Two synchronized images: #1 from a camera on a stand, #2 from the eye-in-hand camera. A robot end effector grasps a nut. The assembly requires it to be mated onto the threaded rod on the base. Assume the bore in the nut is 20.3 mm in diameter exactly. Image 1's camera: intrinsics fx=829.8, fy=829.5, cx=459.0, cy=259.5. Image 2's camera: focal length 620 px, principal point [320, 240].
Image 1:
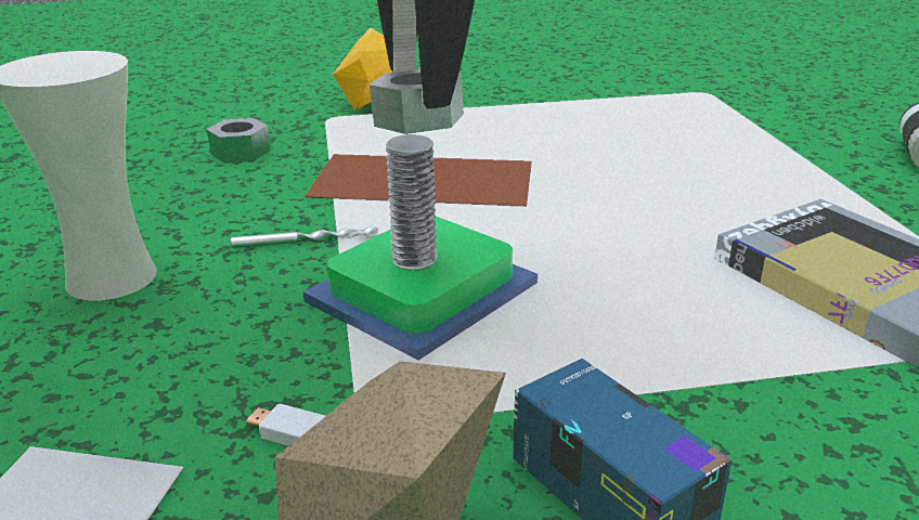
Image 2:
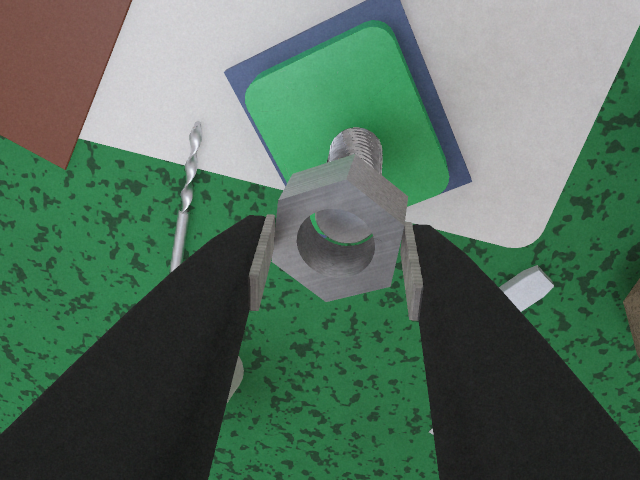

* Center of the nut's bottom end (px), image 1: [419, 120]
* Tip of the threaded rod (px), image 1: [409, 142]
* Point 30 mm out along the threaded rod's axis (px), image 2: [339, 268]
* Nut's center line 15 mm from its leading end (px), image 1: [416, 83]
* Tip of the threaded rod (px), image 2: [346, 215]
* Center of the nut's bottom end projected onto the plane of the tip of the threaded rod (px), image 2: [346, 201]
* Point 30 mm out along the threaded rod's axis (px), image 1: [406, 68]
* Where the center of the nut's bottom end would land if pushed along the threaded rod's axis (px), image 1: [420, 140]
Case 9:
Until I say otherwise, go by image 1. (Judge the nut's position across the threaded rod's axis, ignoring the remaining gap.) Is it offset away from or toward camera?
Away
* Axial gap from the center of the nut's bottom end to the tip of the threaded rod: 8.3 mm
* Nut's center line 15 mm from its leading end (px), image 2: [336, 240]
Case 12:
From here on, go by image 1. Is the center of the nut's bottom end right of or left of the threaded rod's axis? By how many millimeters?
Right, 4.3 mm
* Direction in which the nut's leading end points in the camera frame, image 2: [0.18, -0.49, 0.85]
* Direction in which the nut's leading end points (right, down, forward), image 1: [0.06, 0.90, 0.43]
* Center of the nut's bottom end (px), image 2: [345, 214]
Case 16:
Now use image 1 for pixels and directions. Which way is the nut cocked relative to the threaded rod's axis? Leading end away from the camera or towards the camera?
Towards
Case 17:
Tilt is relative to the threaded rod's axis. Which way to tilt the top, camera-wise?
Toward the camera.
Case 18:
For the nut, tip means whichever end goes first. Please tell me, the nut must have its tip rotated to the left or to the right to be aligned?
To the left.
